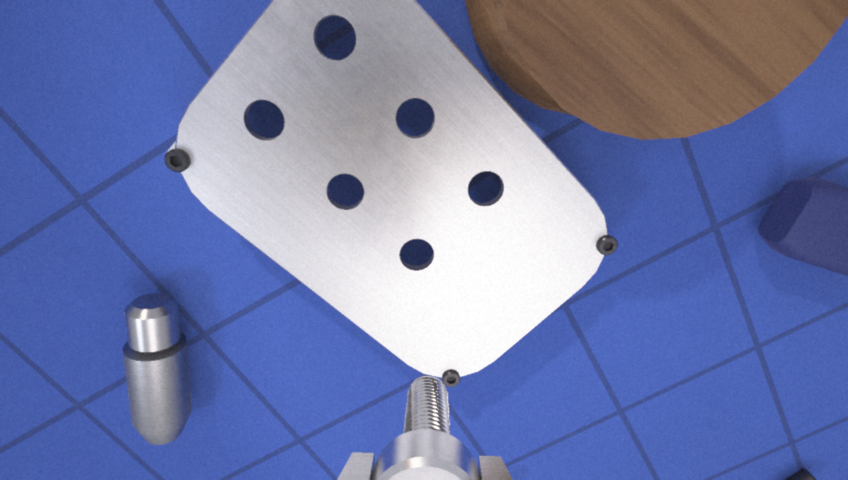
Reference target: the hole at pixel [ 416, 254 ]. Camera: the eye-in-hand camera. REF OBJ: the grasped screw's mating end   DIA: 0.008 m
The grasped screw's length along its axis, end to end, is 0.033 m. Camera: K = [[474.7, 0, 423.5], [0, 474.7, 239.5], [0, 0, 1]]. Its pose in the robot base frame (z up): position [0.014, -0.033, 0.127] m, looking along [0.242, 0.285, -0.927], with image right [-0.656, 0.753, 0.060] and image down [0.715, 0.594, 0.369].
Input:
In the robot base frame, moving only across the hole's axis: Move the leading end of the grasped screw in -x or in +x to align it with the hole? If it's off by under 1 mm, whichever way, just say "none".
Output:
-x

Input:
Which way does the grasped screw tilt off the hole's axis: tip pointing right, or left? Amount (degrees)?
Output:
3 degrees right

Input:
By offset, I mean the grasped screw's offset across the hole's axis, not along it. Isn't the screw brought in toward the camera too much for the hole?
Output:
No

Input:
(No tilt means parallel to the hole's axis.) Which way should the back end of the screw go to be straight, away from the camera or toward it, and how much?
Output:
Away from the camera, 14 degrees.

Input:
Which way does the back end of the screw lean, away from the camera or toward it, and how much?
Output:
Toward the camera, 14 degrees.

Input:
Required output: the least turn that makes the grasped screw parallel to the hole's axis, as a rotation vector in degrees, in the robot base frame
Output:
[-12, 7, 0]

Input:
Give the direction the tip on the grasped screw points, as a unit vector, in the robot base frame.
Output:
[0.12, 0.21, -0.97]

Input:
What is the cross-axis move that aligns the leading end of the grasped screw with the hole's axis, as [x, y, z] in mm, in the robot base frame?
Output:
[-11.8, -11.0, 0.0]

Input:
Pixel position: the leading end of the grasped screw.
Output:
(427, 393)

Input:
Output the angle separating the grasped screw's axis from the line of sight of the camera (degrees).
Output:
26

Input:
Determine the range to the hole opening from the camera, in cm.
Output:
11.8 cm

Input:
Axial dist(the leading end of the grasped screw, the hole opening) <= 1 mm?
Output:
no

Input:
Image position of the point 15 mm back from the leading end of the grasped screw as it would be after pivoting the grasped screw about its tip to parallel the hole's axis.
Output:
(433, 452)

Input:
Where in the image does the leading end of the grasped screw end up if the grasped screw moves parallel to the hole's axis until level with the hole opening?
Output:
(419, 311)
